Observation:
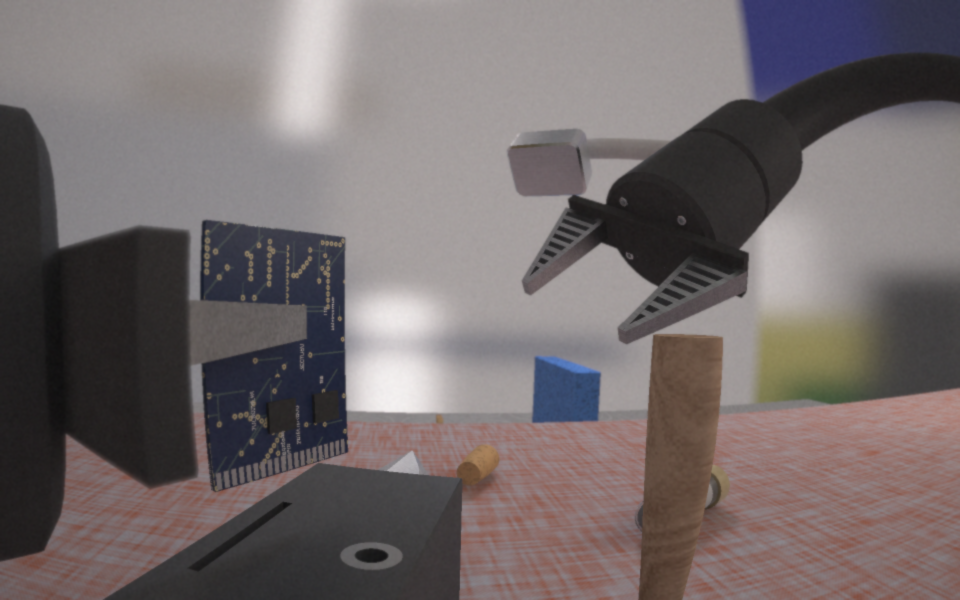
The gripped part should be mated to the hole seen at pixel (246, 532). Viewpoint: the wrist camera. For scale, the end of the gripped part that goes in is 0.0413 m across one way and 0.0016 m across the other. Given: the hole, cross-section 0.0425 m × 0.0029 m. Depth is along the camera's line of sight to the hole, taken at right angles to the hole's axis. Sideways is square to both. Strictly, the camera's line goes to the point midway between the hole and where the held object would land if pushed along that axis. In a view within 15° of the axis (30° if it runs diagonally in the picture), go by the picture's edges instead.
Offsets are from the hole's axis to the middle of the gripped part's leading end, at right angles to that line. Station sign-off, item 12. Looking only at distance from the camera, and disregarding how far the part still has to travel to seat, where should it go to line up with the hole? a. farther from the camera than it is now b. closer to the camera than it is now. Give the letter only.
b
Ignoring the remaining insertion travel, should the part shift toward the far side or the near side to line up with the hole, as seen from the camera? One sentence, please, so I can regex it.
It should shift toward the near side.
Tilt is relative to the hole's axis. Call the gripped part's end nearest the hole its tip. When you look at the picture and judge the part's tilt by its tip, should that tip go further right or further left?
The tip should go further left.
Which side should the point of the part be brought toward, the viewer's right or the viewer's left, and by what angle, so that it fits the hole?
The viewer's left, 2°
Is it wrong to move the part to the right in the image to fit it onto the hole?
Yes
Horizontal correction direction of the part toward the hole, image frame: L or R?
L
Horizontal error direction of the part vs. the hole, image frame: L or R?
R
